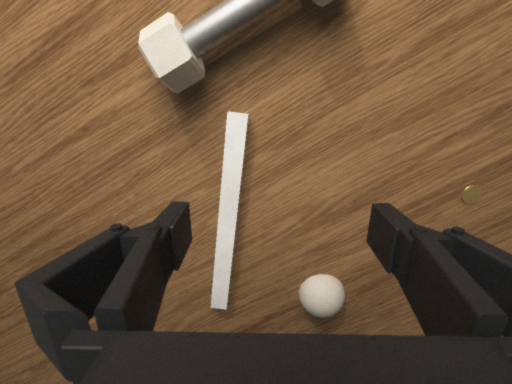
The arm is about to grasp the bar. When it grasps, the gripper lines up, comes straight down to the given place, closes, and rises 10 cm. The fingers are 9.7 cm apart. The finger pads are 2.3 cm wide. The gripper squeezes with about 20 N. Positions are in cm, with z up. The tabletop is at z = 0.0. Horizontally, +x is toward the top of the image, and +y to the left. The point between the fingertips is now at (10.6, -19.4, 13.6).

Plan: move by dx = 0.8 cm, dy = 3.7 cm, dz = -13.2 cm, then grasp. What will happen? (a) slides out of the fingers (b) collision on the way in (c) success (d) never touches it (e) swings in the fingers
c

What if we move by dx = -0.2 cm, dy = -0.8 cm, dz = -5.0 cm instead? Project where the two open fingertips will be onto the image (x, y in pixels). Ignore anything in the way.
(218, 192) and (354, 193)

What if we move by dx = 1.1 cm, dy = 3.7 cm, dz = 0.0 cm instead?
(120, 202) and (301, 203)
